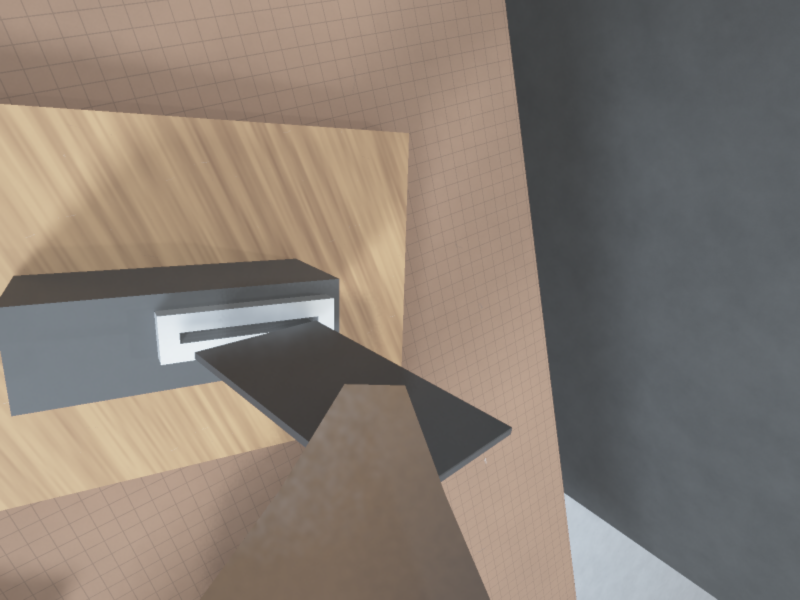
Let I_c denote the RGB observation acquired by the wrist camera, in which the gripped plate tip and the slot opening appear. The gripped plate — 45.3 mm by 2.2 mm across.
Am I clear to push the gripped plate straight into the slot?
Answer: Not yet. Tilt the gripped plate's tail end 17° left and 9° up in the image, pivoting on its tip. Then push it straight in.
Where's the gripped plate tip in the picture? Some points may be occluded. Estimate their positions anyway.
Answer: (260, 337)
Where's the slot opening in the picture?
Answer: (253, 329)
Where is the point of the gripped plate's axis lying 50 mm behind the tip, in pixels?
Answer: (365, 404)
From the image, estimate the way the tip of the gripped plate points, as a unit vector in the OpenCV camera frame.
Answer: [-0.72, -0.32, 0.61]
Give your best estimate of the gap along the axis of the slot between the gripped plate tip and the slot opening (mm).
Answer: 8.4 mm
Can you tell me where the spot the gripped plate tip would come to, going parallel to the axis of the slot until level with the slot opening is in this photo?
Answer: (253, 330)
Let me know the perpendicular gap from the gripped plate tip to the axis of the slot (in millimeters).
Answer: 0.4 mm
